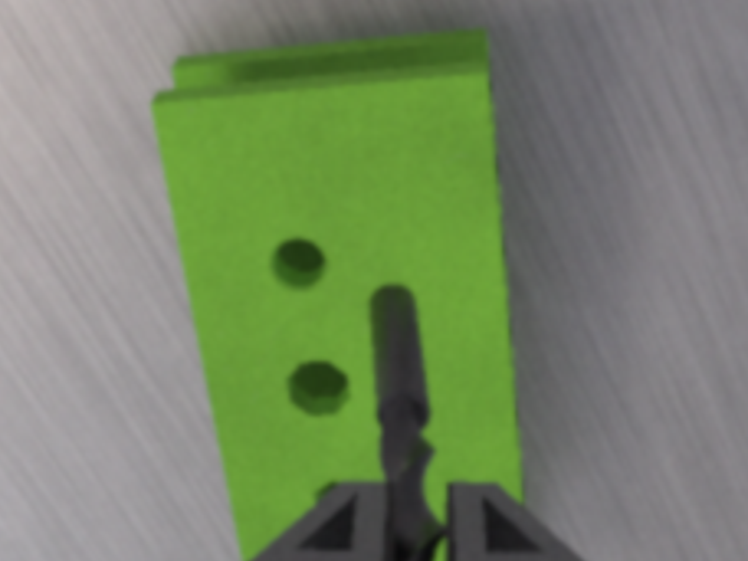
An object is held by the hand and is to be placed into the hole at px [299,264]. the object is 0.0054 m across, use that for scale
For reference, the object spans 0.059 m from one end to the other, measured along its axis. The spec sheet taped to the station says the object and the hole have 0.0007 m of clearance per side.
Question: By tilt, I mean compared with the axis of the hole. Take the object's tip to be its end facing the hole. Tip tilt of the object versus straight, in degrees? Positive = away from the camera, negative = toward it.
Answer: +2°
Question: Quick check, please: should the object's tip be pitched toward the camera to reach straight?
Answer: Yes
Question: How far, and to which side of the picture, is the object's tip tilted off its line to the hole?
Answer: 5° to the left
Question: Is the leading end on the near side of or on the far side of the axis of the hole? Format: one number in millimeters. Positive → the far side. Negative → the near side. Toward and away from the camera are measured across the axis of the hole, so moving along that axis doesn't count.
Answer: -9.3
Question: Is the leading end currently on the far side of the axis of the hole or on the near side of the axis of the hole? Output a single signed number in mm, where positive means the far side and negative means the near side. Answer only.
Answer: -9.3
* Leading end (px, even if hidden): [392, 303]
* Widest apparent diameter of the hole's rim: 53 px
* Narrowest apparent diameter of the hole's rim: 48 px
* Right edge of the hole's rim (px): [325, 269]
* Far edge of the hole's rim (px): [295, 288]
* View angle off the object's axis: 25 deg
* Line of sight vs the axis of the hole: 25 deg
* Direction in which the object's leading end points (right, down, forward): [-0.06, -0.52, 0.85]
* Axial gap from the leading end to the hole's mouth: 25.6 mm
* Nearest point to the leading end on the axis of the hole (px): [275, 355]
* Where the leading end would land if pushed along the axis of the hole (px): [403, 216]
